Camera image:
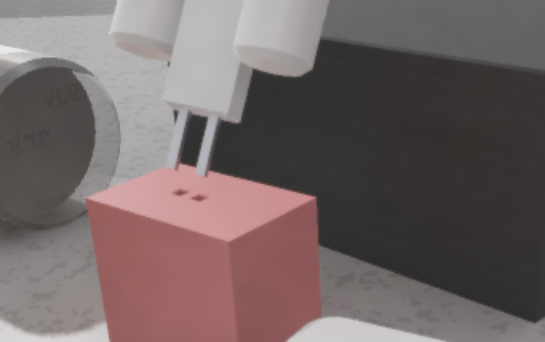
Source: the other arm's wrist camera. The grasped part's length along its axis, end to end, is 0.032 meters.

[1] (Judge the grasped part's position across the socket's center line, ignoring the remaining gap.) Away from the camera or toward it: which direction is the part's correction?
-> Away from the camera.
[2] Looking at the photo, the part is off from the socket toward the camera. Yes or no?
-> Yes
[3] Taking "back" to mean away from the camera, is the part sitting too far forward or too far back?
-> too far forward
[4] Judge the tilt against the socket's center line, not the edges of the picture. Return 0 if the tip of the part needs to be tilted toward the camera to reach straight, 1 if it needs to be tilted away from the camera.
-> 1
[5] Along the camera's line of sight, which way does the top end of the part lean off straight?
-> Away from the camera
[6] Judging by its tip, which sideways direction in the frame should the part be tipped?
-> Right
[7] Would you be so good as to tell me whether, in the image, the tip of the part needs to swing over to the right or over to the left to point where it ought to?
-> It needs to swing 20° over to the right.
